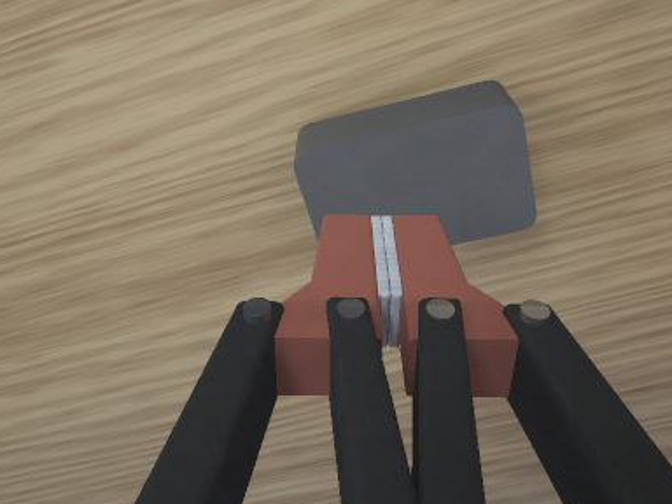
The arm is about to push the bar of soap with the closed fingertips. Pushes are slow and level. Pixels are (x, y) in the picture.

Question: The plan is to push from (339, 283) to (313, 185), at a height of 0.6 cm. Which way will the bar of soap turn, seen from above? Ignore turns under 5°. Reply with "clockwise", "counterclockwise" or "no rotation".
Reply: clockwise
